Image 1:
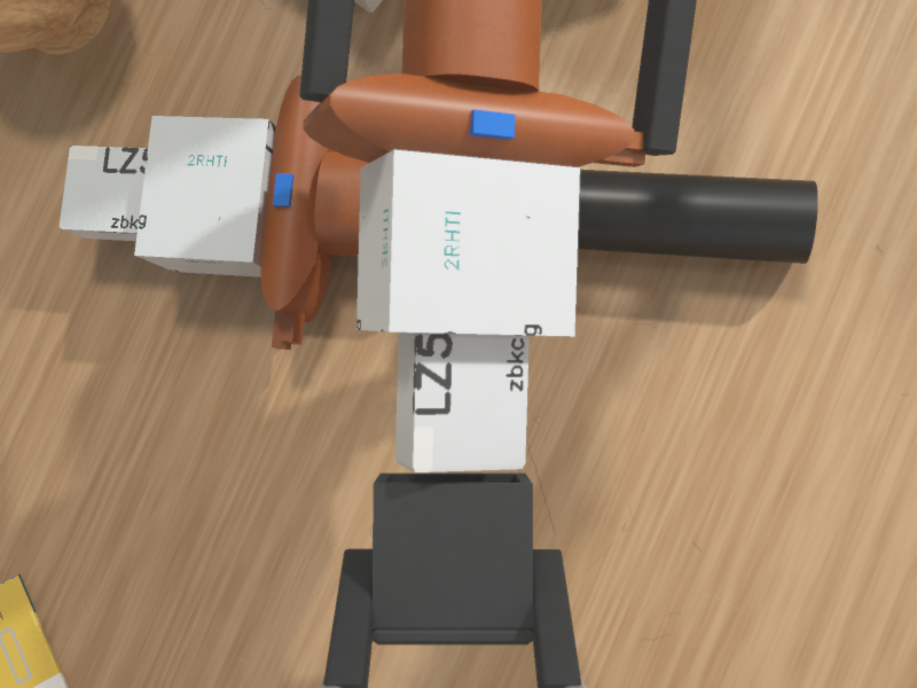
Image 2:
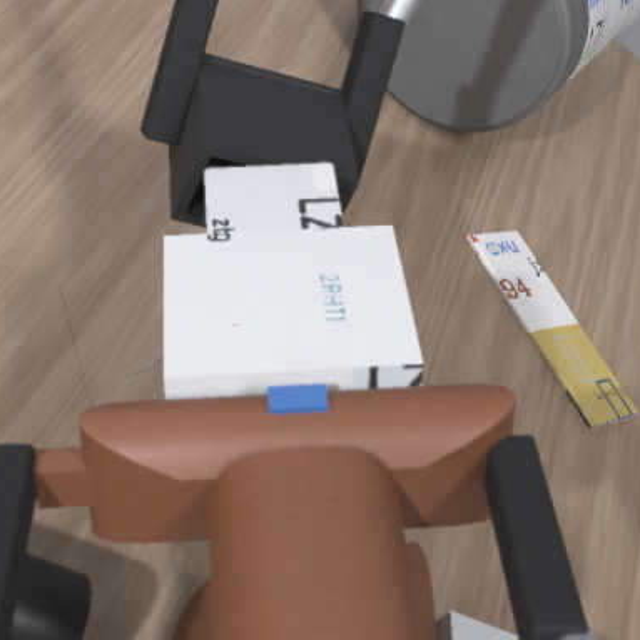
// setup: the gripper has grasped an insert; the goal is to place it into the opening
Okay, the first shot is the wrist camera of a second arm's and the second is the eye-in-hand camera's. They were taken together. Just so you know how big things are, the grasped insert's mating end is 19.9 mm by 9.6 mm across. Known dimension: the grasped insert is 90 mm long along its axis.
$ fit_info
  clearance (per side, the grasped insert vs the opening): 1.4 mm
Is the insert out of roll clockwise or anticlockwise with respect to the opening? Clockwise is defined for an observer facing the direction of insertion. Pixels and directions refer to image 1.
anticlockwise
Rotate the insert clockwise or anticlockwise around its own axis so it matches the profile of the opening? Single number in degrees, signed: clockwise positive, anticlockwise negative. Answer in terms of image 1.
21
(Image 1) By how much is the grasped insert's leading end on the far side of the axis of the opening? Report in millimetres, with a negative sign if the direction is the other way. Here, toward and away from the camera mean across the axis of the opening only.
-4.4
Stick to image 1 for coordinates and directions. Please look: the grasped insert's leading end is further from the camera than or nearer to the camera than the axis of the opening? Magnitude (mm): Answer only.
nearer, 4.4 mm
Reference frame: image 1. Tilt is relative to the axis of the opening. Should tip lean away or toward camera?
toward
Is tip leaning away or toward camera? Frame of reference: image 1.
away
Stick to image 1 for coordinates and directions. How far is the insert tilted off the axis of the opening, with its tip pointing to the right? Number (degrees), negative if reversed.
-2
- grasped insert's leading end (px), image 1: (459, 466)
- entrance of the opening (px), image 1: (453, 478)
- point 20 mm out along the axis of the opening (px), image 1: (453, 363)
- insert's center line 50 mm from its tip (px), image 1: (468, 170)
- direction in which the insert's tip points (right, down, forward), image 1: [-0.03, 1.00, 0.02]
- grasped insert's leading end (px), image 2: (268, 189)
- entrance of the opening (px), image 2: (264, 201)
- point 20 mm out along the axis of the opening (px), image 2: (273, 287)
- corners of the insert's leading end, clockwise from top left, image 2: (207, 168), (329, 162), (328, 209), (209, 215)
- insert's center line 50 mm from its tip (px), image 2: (293, 423)
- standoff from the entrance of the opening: 2.4 mm
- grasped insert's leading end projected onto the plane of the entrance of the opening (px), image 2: (267, 179)
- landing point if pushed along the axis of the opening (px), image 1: (459, 481)
